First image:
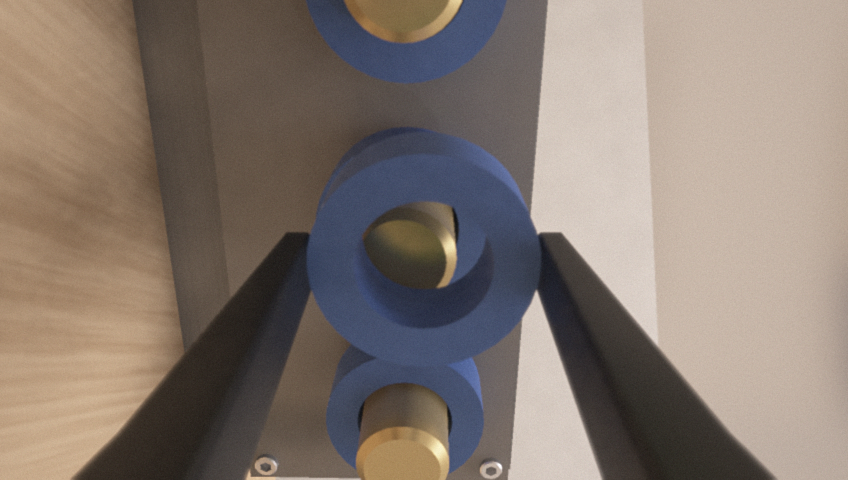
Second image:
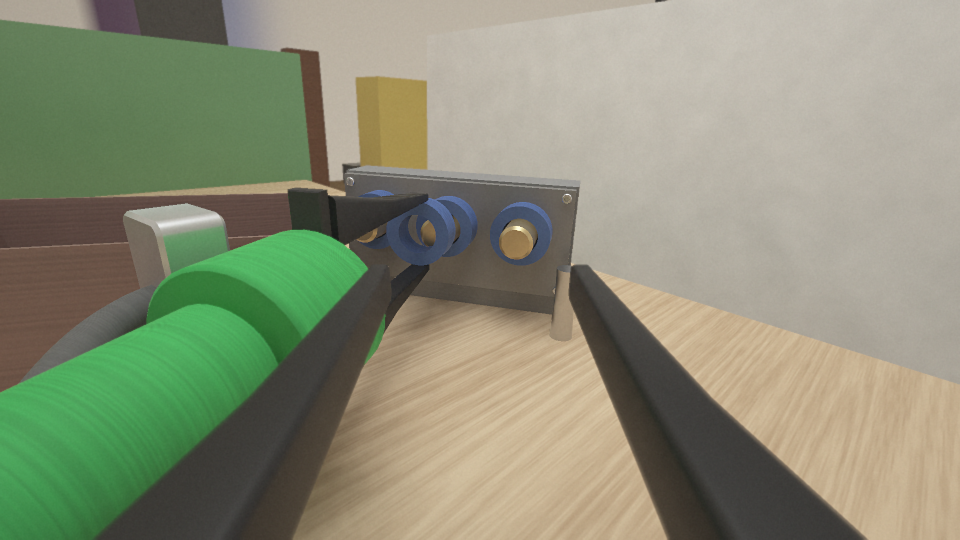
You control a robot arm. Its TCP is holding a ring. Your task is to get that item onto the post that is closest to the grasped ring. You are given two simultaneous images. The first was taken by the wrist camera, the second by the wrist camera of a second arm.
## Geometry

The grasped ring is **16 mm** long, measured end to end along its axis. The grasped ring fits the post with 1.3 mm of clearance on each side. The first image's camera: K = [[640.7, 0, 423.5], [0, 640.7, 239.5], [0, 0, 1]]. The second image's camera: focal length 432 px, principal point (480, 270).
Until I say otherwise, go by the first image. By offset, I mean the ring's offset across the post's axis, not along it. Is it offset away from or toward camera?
Toward

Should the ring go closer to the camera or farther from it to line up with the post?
Farther

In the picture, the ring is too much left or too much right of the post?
Too much right

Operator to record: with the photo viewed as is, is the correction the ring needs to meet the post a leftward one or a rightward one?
Leftward
